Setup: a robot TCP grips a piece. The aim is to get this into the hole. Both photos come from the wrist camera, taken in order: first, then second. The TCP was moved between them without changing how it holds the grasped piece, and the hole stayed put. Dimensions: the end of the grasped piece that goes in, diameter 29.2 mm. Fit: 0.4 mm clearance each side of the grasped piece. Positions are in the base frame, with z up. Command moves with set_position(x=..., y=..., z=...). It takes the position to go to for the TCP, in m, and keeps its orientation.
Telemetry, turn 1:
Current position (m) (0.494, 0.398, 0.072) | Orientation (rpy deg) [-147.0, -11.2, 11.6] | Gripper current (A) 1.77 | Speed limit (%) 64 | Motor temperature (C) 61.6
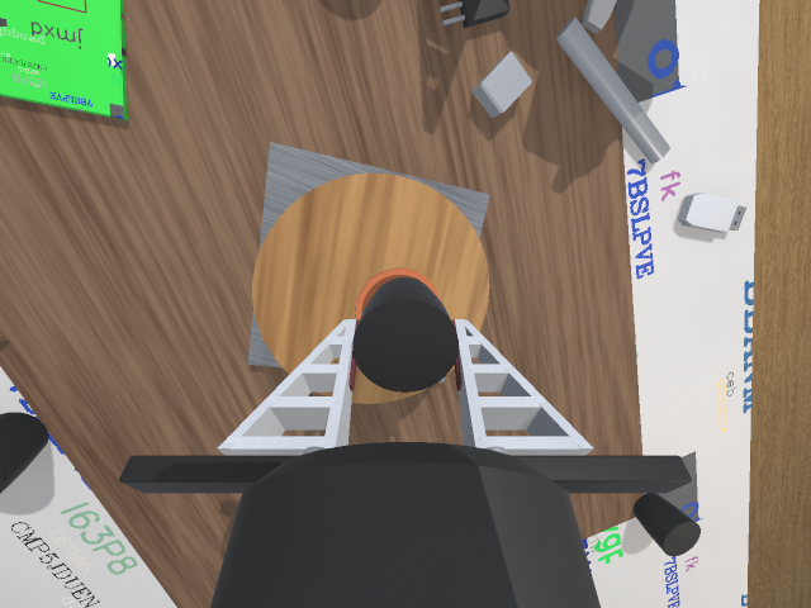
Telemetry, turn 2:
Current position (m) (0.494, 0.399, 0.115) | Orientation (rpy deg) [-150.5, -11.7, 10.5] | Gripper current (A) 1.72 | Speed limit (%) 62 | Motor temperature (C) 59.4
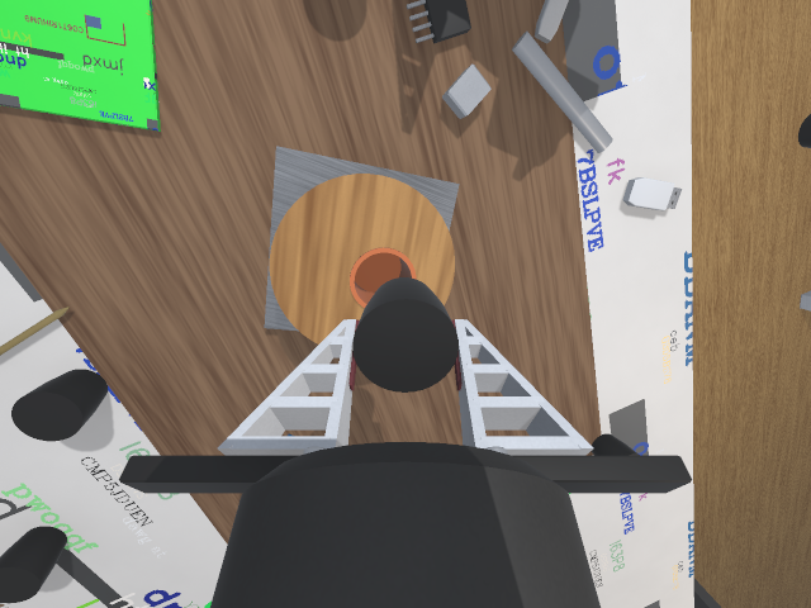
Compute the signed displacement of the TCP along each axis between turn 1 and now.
(0.000, 0.001, 0.043)

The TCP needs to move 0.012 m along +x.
set_position(x=0.506, y=0.399, z=0.115)
